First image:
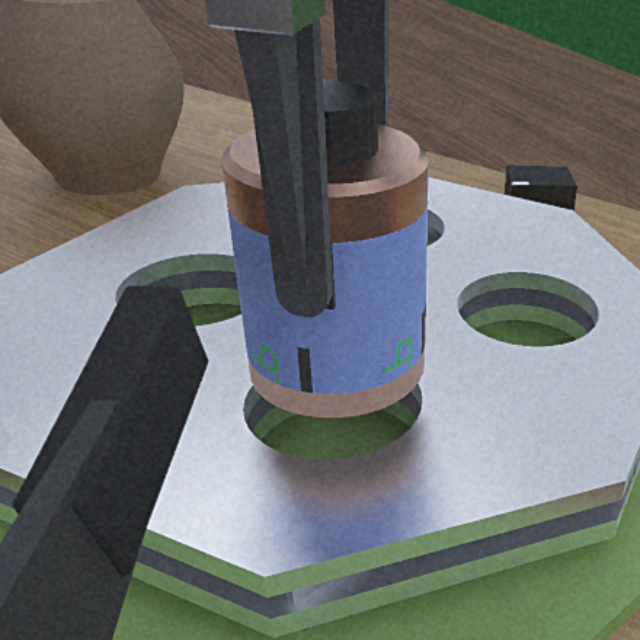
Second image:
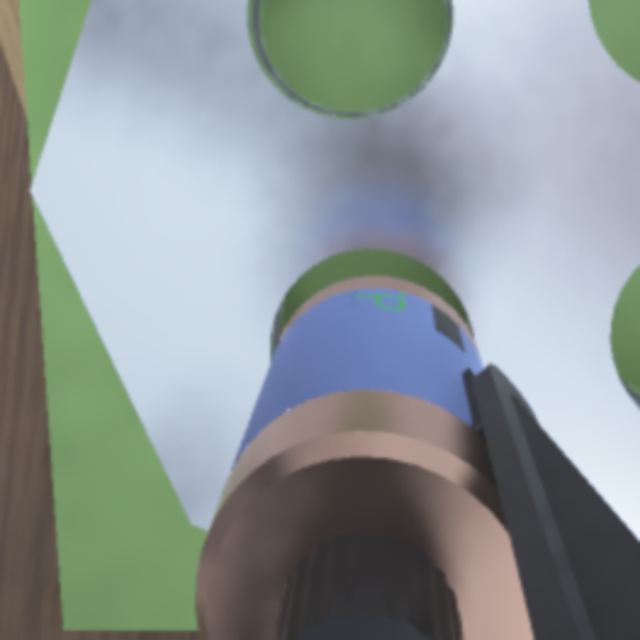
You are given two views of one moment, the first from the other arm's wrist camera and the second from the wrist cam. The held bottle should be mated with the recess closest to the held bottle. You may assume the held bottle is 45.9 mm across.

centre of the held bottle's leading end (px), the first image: (339, 369)
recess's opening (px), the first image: (334, 399)
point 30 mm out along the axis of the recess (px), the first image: (329, 307)
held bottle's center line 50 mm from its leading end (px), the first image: (329, 197)
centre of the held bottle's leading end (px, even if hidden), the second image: (377, 377)
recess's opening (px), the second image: (371, 351)
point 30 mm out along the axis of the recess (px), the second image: (367, 423)
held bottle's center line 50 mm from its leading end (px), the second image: (371, 549)
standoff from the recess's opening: 10.4 mm
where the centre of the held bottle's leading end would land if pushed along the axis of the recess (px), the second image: (378, 355)
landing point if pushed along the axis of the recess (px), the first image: (341, 399)

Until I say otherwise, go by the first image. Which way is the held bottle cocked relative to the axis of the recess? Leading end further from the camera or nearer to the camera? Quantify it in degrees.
0 degrees

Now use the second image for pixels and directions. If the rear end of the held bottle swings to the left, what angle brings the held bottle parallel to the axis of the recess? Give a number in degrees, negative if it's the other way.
0
